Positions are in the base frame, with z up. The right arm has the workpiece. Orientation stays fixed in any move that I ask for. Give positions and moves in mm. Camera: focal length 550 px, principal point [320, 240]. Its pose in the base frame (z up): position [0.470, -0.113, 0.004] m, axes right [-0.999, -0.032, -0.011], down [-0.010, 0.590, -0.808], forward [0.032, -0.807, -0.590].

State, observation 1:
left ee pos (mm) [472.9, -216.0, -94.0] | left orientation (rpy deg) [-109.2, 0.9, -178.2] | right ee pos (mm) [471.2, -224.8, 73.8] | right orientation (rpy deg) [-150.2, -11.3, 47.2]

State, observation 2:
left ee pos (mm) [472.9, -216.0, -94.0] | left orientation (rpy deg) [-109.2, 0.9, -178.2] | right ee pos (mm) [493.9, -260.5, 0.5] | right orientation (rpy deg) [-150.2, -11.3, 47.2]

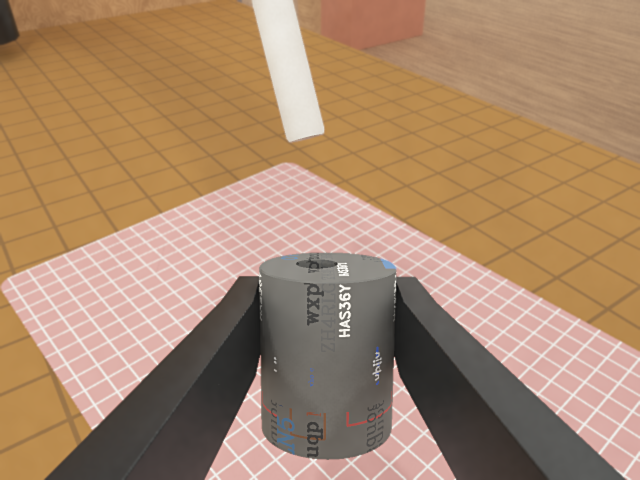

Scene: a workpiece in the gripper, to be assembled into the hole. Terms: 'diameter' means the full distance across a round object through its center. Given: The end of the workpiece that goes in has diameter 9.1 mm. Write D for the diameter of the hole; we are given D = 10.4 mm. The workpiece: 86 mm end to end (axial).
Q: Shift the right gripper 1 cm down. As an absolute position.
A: [493.9, -260.5, -9.5]
